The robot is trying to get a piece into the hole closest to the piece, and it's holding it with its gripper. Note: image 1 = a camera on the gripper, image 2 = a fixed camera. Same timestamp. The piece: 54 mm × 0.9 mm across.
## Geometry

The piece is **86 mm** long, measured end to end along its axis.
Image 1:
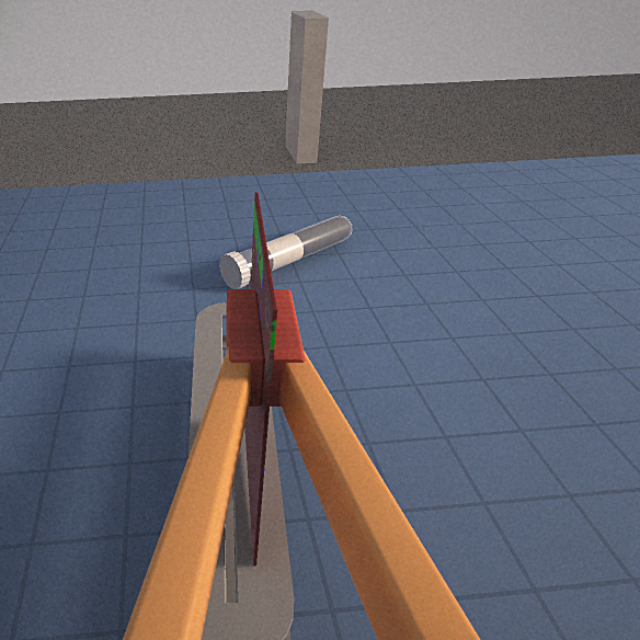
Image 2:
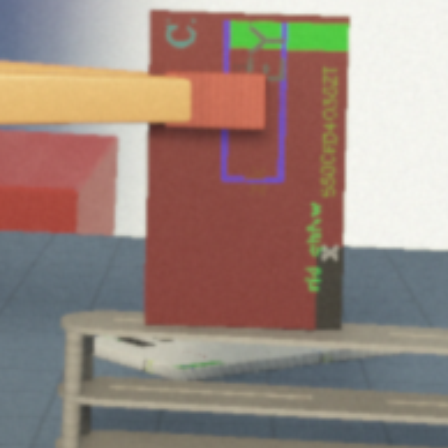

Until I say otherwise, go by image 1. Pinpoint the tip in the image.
(249, 484)

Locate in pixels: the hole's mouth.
(229, 509)

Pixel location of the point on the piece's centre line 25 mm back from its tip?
(252, 428)

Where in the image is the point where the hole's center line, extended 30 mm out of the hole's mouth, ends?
(228, 440)

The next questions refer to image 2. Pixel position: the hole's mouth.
(213, 324)

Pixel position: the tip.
(243, 327)

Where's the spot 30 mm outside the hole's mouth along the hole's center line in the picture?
(218, 217)

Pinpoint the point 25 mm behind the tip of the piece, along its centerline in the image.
(245, 237)

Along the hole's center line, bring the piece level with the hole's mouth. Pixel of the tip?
(242, 330)

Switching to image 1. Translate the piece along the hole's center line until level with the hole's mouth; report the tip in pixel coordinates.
(249, 485)

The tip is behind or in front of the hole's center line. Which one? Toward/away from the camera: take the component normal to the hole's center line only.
behind

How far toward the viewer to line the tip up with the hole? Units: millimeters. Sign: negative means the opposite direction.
8.9

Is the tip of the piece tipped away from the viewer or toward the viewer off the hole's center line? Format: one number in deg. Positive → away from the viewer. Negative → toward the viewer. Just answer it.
1

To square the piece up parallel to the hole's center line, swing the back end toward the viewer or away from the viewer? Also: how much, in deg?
1° away

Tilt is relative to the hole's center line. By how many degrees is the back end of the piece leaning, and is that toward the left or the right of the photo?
2°, toward the right.

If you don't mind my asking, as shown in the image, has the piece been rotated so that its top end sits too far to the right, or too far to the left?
Its top end sits 2° too far to the right.
